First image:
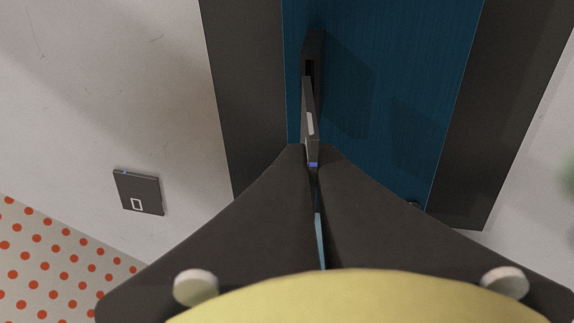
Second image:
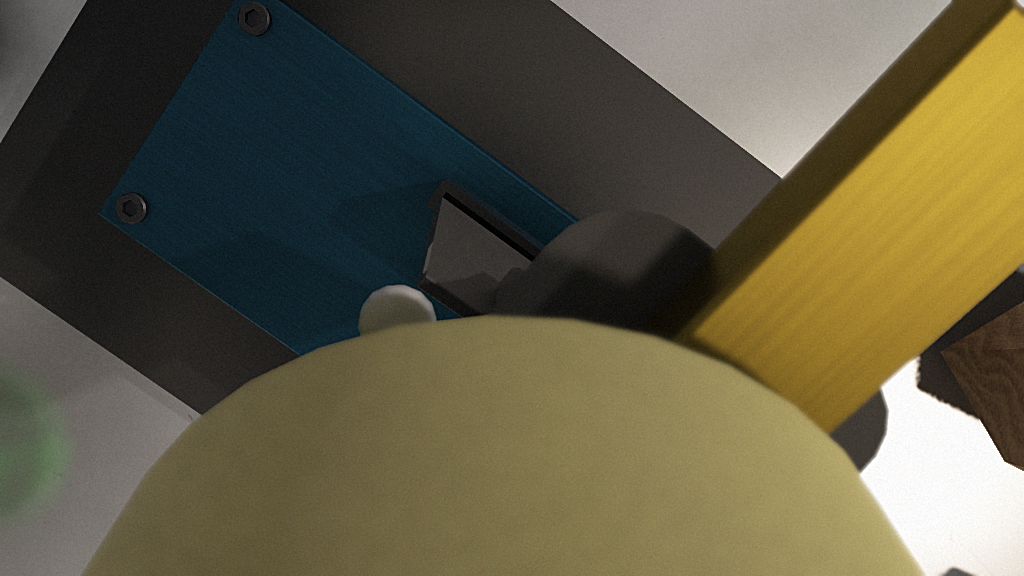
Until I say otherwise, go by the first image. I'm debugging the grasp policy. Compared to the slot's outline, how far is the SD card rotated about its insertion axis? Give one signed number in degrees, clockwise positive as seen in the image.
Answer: 1.8°
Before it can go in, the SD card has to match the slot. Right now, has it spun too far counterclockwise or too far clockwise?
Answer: clockwise
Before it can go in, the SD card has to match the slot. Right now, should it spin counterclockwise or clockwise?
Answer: counterclockwise
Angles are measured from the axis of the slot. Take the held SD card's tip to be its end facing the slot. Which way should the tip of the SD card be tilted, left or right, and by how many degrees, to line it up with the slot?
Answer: Right, 9.3 degrees
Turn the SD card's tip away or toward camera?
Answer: toward
